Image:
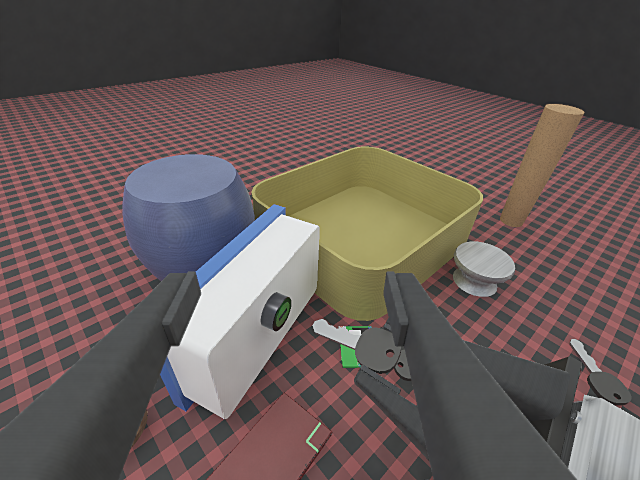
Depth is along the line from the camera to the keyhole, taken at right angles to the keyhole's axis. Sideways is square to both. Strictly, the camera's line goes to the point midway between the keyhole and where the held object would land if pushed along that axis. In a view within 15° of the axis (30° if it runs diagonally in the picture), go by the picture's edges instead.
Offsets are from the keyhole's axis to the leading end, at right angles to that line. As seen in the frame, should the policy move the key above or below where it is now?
Below
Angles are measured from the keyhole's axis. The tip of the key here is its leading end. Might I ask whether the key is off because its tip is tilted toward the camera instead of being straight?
No
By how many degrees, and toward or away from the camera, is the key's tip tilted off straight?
9 degrees, away from the camera.
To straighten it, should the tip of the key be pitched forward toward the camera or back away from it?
The tip should be pitched forward toward the camera.
